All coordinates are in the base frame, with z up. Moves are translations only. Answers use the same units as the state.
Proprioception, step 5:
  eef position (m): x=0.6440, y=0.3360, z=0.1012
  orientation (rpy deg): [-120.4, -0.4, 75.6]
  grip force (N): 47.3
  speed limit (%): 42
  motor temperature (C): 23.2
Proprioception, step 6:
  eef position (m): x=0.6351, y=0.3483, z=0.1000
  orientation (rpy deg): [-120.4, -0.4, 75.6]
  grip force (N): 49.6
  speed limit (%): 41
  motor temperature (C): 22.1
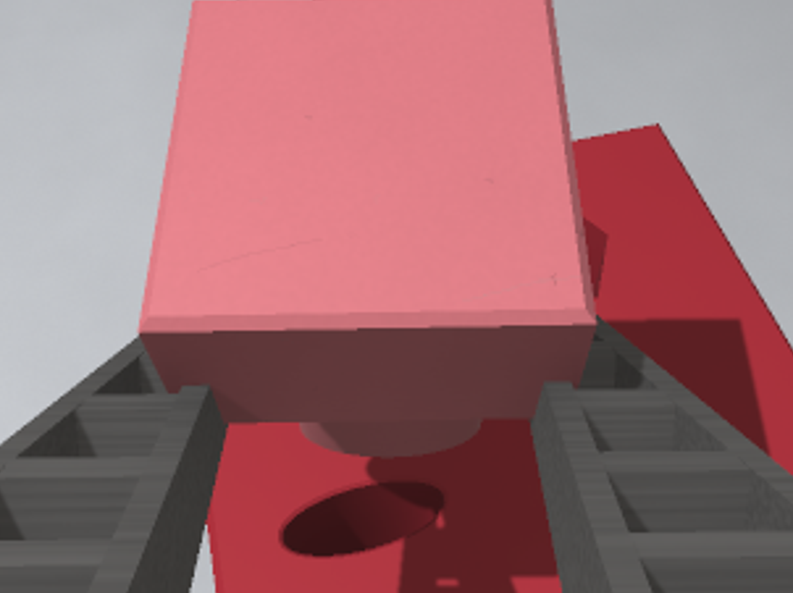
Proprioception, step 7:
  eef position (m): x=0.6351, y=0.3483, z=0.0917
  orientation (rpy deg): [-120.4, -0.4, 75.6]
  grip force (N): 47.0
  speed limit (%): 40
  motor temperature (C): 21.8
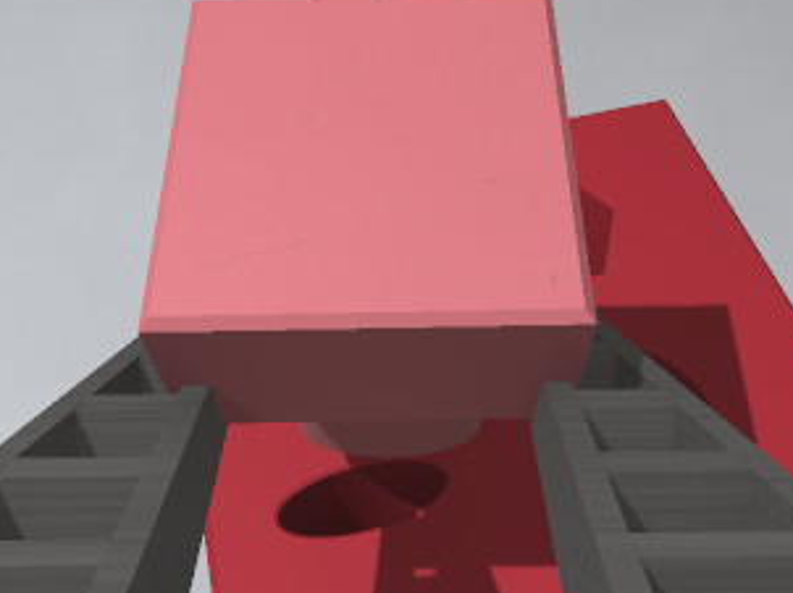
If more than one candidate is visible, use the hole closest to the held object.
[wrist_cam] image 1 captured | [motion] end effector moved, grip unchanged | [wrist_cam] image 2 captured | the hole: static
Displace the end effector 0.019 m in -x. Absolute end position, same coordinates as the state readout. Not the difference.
x=0.6161, y=0.3483, z=0.0917
